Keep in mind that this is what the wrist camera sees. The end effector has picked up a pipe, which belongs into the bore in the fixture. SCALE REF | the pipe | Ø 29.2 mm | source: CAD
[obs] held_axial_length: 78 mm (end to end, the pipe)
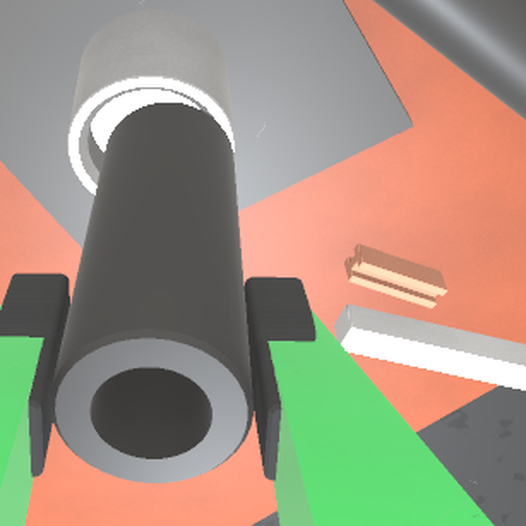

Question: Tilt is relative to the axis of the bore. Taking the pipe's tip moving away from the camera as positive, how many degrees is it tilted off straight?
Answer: 8°

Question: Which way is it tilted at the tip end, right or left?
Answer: right

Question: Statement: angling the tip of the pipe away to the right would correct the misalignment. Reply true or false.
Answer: false

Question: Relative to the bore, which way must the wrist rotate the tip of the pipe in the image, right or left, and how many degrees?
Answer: Left, 2 degrees

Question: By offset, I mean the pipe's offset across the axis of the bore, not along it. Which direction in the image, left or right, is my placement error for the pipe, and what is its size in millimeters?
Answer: Right, 4.1 mm

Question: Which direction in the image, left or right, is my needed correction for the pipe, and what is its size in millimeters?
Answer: Left, 4.1 mm

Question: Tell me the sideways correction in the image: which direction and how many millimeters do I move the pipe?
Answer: Left, 4.1 mm
